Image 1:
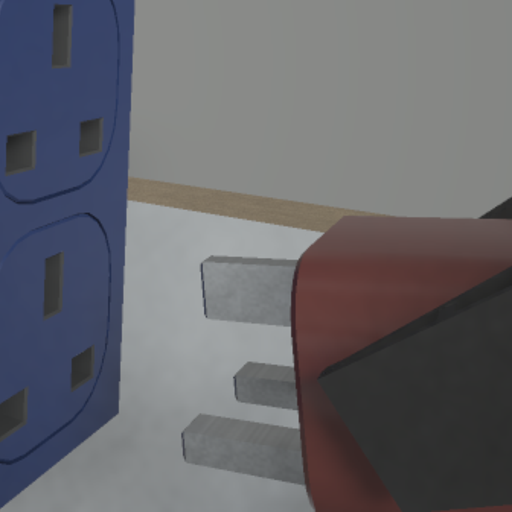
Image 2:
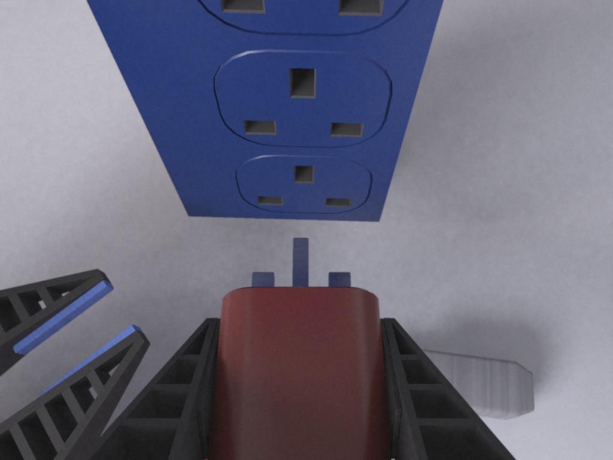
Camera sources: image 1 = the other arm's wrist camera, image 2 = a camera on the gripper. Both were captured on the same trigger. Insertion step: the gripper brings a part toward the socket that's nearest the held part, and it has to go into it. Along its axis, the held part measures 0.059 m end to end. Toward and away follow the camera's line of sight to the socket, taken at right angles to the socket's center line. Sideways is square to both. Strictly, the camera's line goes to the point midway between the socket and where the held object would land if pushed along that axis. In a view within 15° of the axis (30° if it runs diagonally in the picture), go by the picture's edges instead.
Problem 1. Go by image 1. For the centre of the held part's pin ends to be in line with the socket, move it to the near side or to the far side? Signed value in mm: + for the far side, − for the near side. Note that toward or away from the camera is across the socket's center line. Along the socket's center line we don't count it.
1.8
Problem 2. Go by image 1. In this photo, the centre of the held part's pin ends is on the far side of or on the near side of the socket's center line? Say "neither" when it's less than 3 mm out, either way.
neither
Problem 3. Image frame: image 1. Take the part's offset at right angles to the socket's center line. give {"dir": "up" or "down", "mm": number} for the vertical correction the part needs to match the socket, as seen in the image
{"dir": "down", "mm": 4.8}
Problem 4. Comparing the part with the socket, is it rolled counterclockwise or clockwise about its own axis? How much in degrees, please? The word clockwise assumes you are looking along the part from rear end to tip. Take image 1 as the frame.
0°
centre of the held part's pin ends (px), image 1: (210, 339)
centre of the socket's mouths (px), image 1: (52, 331)
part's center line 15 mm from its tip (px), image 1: (323, 351)
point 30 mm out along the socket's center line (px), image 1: (241, 384)
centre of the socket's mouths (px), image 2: (304, 187)
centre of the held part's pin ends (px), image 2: (301, 258)
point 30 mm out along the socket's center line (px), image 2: (300, 280)
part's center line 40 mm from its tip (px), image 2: (300, 406)
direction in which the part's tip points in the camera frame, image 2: [0.00, -0.85, 0.53]
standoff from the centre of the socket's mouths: 25.4 mm
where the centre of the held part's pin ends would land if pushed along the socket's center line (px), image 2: (304, 178)
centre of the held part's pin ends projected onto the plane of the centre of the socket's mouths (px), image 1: (53, 299)
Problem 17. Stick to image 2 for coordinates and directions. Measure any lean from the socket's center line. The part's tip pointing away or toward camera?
away
